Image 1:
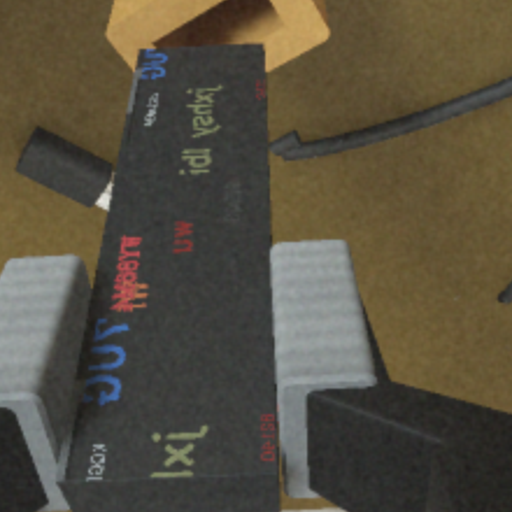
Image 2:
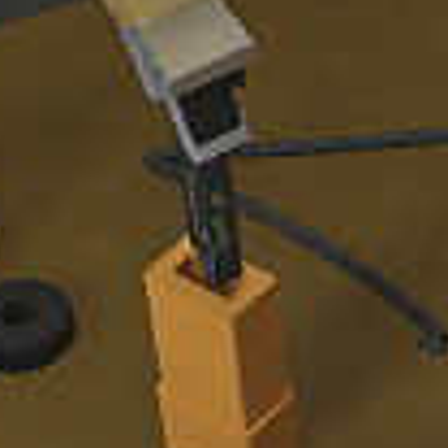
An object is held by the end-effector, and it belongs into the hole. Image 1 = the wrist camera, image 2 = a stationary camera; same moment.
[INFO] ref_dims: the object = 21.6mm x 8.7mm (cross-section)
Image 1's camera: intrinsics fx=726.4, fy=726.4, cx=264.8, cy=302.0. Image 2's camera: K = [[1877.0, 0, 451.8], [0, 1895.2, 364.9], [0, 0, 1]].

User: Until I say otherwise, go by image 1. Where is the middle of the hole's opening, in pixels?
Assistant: [218, 34]
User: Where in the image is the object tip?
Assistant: [204, 68]
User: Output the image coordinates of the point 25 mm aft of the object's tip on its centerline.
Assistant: [197, 154]
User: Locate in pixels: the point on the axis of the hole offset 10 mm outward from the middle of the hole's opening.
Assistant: [216, 63]
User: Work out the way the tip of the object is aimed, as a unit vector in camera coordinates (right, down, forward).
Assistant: [-0.02, -0.74, 0.67]
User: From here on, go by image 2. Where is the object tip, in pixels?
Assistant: [216, 259]
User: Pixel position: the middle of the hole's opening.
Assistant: [209, 276]
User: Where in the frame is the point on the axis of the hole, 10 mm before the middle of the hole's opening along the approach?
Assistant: [206, 251]
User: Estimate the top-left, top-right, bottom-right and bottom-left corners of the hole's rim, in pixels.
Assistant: [170, 270], [191, 252], [248, 281], [228, 300]
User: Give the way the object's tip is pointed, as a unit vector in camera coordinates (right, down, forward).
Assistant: [0.01, 0.69, 0.72]
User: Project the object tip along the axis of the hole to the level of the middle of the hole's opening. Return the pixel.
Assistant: [218, 278]
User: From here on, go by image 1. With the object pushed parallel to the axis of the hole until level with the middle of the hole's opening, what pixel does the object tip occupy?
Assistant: [206, 45]
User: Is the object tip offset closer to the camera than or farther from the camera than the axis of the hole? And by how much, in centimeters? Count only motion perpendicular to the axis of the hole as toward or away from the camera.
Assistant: 0.2 cm farther
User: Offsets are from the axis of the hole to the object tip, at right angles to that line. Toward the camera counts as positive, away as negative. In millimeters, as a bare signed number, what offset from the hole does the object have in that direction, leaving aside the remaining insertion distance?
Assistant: -2
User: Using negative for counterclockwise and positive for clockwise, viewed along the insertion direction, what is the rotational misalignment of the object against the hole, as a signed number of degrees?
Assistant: +28°
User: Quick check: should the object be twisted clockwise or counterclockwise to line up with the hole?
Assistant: counterclockwise
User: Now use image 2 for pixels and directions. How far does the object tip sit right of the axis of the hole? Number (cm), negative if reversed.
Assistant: 0.3
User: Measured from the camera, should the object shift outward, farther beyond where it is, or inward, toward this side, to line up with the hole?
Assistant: Outward
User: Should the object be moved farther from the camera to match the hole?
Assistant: Yes
